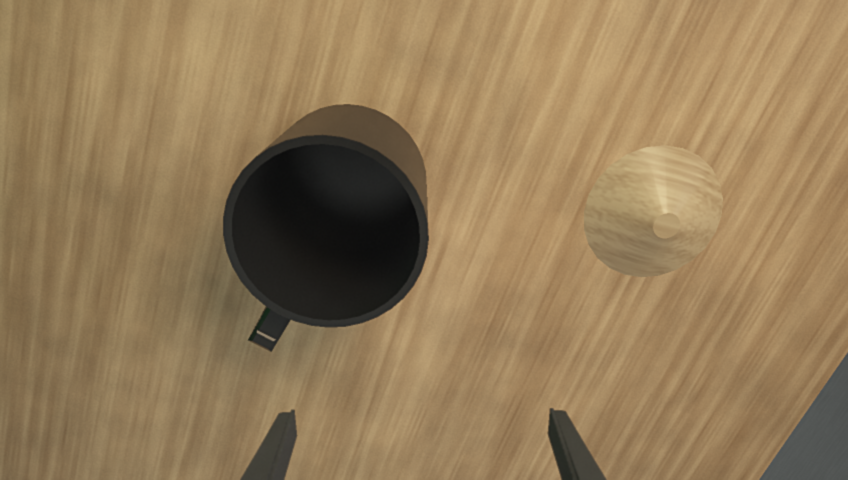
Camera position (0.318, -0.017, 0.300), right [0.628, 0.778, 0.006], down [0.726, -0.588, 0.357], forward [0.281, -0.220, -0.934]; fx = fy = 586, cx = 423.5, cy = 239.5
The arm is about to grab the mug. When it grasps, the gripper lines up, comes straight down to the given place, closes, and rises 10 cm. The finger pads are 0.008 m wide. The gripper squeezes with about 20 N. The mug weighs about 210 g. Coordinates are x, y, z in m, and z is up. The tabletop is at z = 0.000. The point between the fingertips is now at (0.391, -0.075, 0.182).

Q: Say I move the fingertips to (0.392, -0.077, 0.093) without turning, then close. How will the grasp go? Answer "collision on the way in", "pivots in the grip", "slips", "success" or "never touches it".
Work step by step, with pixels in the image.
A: Open fingertips: (339, 278) and (499, 277)
Their height above the table: 0.093 m
Way in: clear.
Between the pads: nothing. They close 0.011 m short of it.
Answer: never touches it
